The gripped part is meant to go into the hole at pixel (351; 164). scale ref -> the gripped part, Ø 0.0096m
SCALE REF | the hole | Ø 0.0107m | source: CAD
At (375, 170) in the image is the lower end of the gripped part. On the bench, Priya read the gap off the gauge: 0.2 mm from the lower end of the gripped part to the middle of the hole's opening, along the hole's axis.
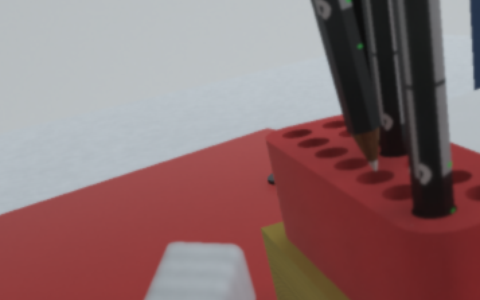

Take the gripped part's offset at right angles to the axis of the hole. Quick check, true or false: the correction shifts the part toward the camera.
False

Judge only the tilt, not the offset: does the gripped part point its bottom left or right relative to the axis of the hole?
Right

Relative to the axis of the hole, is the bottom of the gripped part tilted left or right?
Right
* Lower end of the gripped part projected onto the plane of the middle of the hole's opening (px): (375, 170)
